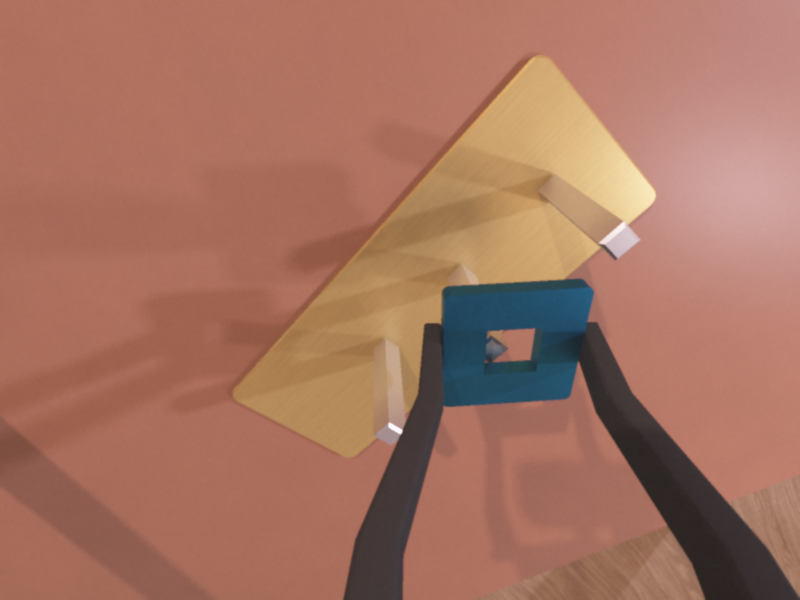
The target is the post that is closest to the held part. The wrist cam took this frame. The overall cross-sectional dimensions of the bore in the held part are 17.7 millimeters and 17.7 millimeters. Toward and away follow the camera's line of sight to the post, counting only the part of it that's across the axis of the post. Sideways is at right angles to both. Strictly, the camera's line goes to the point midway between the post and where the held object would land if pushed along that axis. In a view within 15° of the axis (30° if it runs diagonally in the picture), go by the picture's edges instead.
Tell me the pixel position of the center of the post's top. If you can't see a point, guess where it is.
x=491, y=351
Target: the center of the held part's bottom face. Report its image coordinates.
x=507, y=340
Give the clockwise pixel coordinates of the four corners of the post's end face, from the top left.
x=476, y=353, x=491, y=340, x=505, y=350, x=490, y=363
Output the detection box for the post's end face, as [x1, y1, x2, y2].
[476, 340, 505, 363]
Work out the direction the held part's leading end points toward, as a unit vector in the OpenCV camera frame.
[-0.06, -0.51, 0.86]
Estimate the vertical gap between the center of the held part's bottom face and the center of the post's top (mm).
1.8 mm
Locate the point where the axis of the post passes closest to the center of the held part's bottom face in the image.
x=492, y=355
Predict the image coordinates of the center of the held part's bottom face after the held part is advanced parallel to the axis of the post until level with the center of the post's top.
x=506, y=337
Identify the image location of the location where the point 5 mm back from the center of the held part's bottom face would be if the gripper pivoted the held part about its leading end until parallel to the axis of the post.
x=511, y=349
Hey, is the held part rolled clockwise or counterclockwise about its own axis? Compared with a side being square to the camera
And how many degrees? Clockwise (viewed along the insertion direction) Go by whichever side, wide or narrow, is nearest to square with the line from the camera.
clockwise, 25 degrees
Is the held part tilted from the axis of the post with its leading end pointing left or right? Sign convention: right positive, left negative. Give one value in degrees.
0
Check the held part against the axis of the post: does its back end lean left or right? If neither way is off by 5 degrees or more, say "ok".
ok
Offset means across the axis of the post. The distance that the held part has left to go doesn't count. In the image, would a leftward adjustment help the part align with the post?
Yes
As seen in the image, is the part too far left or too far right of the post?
Too far right
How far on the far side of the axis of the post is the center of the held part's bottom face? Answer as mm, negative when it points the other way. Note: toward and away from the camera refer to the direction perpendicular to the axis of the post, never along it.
-3.4
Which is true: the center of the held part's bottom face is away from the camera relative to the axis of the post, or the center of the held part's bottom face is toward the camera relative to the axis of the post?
toward
